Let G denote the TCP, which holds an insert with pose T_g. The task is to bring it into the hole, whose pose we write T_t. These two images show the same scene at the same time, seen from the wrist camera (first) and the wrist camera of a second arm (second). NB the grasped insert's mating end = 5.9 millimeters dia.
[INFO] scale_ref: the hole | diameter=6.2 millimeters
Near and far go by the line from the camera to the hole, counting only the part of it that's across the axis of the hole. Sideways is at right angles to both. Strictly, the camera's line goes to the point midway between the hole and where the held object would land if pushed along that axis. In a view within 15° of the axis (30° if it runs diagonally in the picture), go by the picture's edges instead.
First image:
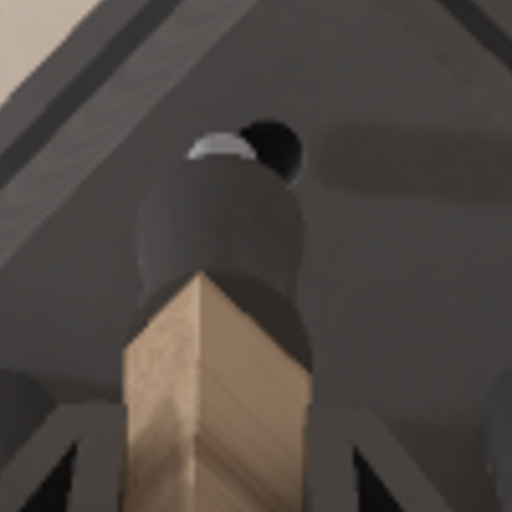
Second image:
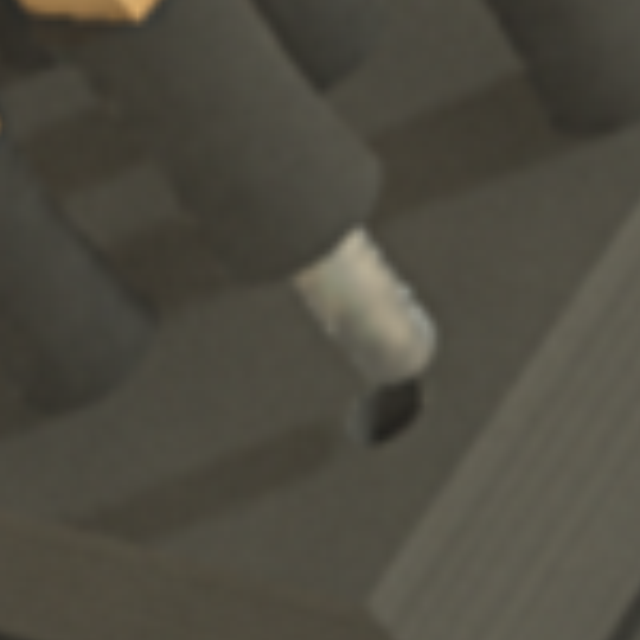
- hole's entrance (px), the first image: (267, 157)
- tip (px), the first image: (221, 167)
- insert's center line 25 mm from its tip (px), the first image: (218, 293)
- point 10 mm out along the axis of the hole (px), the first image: (268, 203)
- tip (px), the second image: (400, 354)
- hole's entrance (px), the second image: (384, 411)
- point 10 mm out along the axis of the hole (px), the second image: (314, 319)
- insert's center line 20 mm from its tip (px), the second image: (254, 157)
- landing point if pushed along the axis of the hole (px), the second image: (432, 397)
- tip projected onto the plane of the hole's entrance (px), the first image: (222, 146)
